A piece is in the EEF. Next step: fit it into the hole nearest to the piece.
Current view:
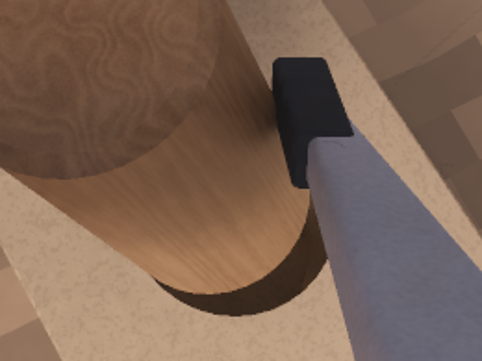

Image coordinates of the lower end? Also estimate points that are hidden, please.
(211, 195)

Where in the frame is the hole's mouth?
(232, 208)

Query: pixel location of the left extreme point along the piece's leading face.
(127, 200)

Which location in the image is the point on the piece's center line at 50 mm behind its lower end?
(133, 102)

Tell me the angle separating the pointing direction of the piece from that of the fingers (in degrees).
43 degrees

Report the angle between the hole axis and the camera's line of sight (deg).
12 degrees

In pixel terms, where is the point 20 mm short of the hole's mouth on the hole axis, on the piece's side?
(241, 181)

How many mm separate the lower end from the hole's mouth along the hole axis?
Unclear when looking along the axis: about 0 to 16 mm. A side view would help.

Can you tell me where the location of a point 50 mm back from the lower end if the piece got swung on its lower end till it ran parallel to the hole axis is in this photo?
(235, 106)

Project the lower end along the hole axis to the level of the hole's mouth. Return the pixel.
(208, 209)

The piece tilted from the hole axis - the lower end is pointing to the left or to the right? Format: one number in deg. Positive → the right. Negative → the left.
14

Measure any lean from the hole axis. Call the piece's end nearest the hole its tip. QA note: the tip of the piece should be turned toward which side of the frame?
Left

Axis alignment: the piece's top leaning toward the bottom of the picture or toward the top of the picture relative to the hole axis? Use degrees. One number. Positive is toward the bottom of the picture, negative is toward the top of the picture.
-1

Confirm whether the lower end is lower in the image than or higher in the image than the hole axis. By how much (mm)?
0 mm

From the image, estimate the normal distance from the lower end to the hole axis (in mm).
4 mm
